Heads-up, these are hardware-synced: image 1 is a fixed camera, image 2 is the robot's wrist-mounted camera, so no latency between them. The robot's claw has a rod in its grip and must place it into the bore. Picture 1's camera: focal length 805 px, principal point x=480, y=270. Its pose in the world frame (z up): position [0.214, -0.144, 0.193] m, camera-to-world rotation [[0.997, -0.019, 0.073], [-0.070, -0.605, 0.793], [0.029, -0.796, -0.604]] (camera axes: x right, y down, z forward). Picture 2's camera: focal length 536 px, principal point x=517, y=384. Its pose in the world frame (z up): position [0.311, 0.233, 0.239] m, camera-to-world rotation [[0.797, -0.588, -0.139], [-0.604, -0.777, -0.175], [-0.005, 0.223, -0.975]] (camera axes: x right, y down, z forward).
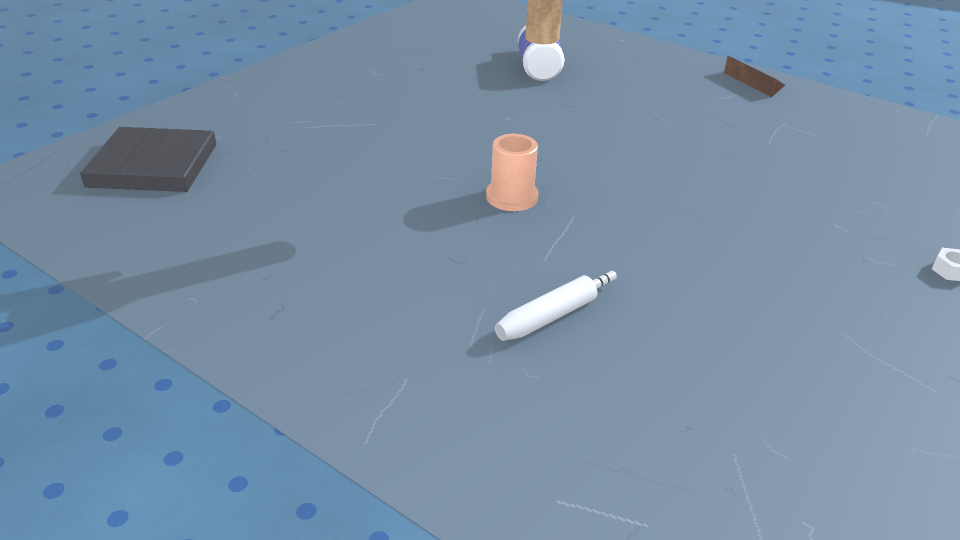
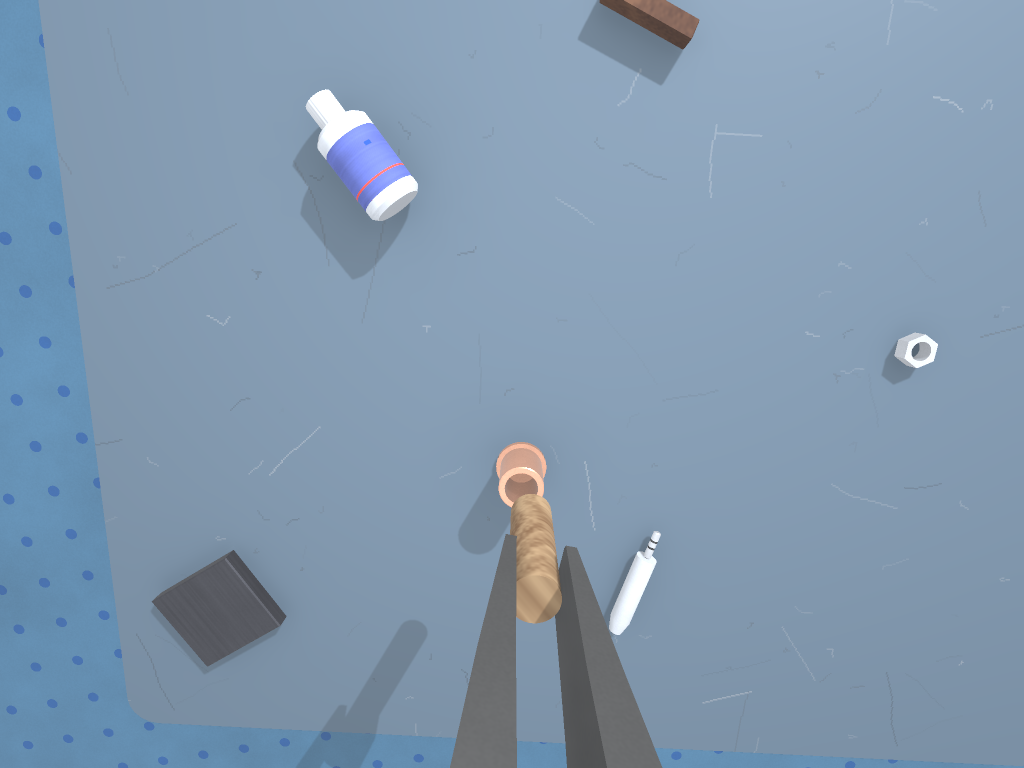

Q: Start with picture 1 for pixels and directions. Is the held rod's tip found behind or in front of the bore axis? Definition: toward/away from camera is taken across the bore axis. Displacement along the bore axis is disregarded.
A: Behind

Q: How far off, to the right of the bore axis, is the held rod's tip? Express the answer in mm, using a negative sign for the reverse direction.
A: 8.0

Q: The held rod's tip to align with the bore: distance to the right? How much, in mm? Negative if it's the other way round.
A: -8.0

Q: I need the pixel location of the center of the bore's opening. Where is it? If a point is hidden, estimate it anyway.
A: x=515, y=143

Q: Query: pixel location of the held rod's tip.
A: x=542, y=37

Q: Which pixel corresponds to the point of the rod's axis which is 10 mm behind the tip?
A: x=544, y=13

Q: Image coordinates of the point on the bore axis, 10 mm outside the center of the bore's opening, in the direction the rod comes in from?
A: x=516, y=122

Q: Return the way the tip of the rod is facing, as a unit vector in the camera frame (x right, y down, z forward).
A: [-0.03, 0.80, 0.60]

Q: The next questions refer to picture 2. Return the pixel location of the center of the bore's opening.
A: x=521, y=488

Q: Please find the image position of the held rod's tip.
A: x=531, y=512

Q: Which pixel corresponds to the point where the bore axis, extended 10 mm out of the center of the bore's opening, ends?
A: x=521, y=499

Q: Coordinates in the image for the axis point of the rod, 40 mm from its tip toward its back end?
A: x=534, y=582

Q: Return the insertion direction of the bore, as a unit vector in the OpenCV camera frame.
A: [0.00, -0.22, 0.97]

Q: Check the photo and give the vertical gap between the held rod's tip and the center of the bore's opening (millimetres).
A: 43.7 mm

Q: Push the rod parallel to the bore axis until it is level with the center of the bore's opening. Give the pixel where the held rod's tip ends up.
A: x=528, y=464

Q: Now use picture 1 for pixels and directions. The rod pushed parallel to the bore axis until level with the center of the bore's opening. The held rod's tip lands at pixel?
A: x=534, y=136

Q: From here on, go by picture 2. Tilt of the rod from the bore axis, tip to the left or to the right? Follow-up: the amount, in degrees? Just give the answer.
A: 0°

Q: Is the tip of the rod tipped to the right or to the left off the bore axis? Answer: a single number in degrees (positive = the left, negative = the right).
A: 0
